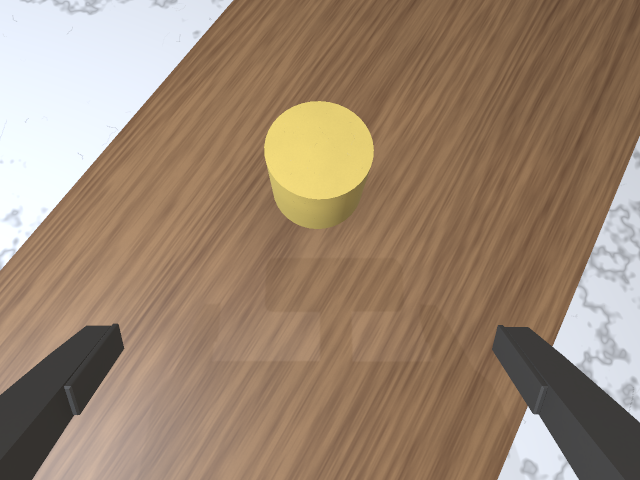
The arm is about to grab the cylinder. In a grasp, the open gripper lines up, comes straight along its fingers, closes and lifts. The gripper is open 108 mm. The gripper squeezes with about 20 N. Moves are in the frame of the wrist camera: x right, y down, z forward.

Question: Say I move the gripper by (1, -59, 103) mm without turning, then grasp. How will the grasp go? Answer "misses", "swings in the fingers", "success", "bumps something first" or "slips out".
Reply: slips out
